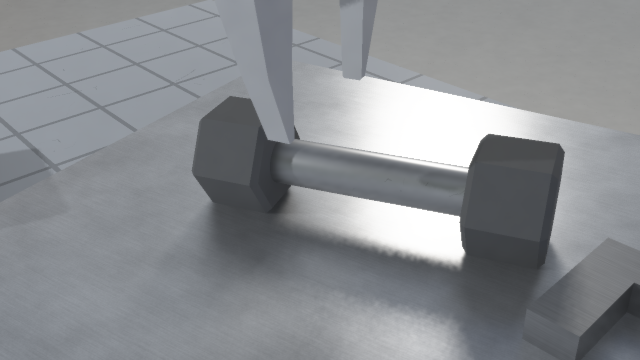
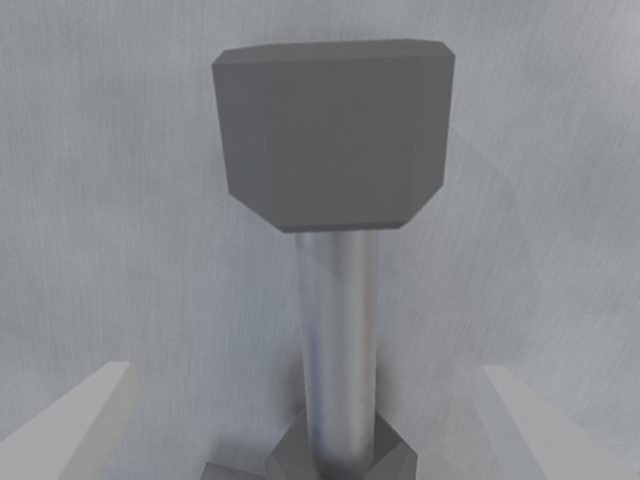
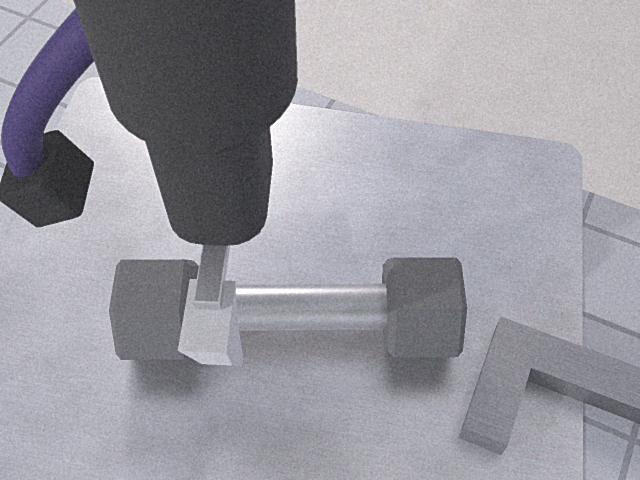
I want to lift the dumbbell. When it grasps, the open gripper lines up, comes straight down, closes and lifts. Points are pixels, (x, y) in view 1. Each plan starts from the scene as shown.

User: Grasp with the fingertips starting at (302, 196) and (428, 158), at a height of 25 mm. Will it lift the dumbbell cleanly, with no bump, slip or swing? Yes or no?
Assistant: No

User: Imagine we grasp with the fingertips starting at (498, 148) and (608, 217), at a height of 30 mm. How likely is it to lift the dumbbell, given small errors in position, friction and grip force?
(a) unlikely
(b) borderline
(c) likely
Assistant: a

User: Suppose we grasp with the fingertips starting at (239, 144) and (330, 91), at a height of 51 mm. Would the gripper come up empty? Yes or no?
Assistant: Yes

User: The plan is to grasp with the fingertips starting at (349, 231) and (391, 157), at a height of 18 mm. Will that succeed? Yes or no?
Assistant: Yes

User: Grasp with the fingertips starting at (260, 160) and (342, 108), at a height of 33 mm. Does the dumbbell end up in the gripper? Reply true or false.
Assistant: false

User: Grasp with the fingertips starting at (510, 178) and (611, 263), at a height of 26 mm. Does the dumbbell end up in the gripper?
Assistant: No
